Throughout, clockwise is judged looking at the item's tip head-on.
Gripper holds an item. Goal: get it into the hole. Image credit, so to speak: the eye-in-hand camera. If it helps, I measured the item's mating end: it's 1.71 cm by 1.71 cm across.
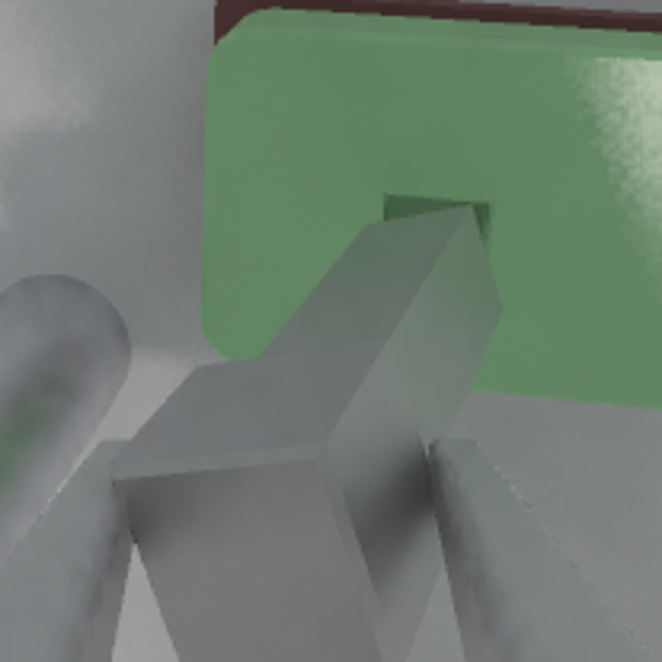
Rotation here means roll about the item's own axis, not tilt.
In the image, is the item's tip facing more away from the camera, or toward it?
away
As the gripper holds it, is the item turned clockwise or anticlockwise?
clockwise
